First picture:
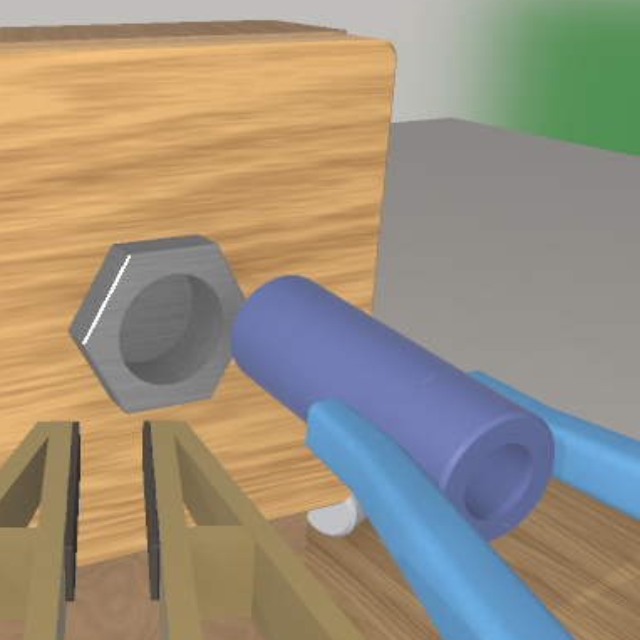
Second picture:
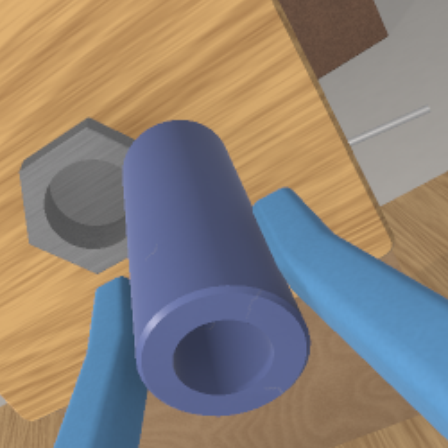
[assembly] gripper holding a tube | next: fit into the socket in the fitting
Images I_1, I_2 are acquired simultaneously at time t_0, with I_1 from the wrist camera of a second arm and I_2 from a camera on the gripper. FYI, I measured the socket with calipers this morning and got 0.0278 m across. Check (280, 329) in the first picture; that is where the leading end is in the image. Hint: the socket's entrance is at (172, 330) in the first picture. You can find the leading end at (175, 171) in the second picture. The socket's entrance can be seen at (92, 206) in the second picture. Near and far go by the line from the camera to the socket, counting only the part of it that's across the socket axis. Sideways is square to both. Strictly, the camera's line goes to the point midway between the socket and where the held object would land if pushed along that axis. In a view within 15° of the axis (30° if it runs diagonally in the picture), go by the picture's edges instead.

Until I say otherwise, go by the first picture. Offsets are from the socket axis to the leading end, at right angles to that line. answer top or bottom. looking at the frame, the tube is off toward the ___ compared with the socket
top
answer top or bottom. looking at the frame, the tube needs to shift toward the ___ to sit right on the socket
bottom
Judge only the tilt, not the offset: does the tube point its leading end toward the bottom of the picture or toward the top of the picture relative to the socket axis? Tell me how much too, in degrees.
Up, 3 degrees
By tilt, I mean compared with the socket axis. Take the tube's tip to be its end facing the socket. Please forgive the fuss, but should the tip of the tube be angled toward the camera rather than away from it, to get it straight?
No
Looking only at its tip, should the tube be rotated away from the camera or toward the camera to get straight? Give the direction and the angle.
Away from the camera, 2°
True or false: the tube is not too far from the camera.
False
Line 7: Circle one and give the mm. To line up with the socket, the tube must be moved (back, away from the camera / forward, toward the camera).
Forward, toward the camera, 21.4 mm
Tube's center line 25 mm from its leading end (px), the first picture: (342, 372)
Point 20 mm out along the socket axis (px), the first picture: (214, 360)
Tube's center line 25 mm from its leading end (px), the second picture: (186, 216)
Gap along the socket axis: 7.0 mm
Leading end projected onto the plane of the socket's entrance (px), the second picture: (173, 161)
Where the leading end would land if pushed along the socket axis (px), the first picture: (265, 320)
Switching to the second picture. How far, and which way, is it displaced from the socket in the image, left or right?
22.8 mm right
